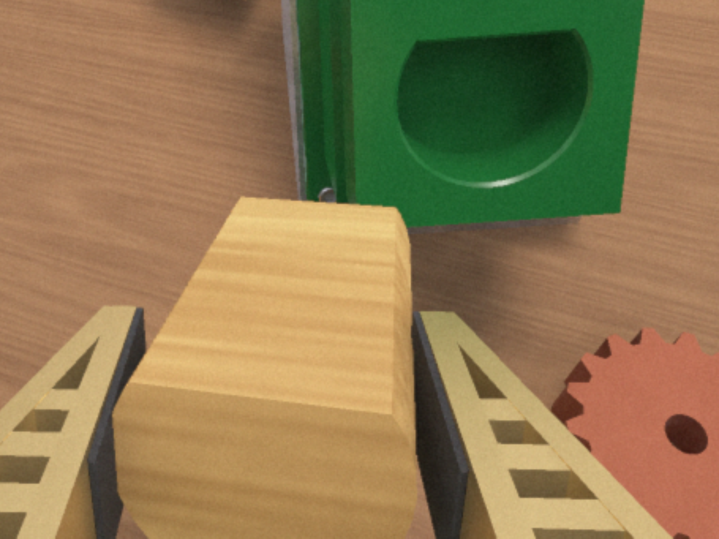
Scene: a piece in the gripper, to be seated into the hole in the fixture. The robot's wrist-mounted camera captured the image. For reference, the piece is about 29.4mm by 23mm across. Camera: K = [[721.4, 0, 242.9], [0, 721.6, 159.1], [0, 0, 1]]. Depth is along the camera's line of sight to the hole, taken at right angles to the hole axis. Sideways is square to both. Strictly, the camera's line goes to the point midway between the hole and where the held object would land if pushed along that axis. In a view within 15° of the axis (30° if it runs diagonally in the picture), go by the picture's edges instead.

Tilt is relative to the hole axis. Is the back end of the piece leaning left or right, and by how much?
Left, 8°
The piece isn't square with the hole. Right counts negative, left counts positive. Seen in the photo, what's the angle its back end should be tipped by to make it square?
-8°
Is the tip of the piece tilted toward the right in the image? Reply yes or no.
yes
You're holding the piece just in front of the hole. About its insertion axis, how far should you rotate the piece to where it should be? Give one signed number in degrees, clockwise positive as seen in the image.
-4°
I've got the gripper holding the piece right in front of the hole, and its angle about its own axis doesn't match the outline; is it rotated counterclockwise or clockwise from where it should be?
It's rotated 4° clockwise from where it should be.
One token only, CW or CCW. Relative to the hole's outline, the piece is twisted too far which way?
CW
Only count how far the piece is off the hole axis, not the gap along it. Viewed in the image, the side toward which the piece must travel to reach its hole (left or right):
Right
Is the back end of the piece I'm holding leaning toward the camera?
Yes.
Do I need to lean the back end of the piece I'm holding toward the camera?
No.
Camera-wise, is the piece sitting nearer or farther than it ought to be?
farther
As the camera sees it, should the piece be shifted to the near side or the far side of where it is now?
the near side
